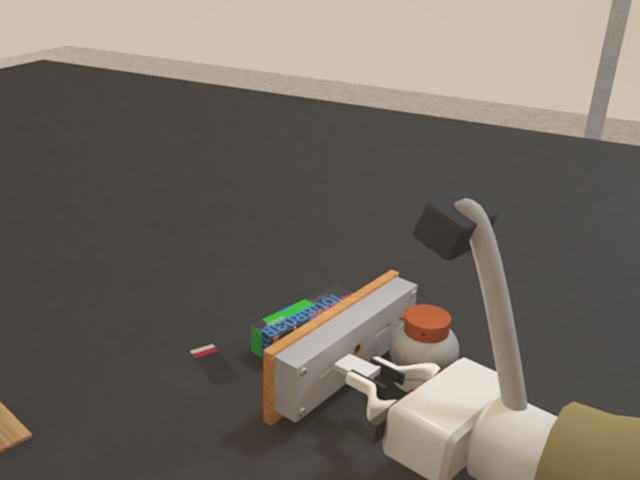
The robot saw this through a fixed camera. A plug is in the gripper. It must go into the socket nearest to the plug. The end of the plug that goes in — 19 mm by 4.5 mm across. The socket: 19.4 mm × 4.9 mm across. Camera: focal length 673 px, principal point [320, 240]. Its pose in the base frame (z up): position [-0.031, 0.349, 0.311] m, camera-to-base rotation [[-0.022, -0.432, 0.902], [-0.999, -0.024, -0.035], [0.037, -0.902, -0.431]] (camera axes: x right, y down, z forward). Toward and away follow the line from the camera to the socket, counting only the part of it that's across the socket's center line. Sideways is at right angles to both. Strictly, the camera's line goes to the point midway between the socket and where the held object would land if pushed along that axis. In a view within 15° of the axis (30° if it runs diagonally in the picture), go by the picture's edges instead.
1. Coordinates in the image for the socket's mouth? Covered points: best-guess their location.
[329, 369]
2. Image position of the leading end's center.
[341, 361]
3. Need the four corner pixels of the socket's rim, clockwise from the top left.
[320, 372], [338, 359], [337, 365], [320, 378]
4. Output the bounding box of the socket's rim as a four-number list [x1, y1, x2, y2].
[320, 359, 338, 378]
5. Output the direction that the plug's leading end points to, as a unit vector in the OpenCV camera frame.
[-0.80, -0.29, 0.53]
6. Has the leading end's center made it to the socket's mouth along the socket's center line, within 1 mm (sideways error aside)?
no
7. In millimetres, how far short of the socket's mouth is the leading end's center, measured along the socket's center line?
4.7 mm
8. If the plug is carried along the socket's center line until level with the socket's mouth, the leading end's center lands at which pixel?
[335, 358]
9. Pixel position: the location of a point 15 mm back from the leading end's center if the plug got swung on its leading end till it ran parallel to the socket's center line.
[359, 370]
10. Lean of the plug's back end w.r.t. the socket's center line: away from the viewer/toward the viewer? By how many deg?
2° away
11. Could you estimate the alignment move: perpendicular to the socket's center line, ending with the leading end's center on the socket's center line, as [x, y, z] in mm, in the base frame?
[-5.4, 4.5, -4.9]
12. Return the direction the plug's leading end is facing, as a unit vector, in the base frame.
[0.62, 0.79, 0.00]
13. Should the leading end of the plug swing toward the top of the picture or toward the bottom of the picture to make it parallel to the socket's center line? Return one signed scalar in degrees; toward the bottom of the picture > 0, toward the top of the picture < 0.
-1
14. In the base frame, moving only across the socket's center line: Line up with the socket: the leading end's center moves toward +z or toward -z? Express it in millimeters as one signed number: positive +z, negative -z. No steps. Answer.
-4.9
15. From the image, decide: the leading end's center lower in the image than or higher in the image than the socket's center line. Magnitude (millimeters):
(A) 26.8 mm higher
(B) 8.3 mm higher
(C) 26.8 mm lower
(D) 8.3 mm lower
B
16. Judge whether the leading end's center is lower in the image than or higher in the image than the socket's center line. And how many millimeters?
8.3 mm higher
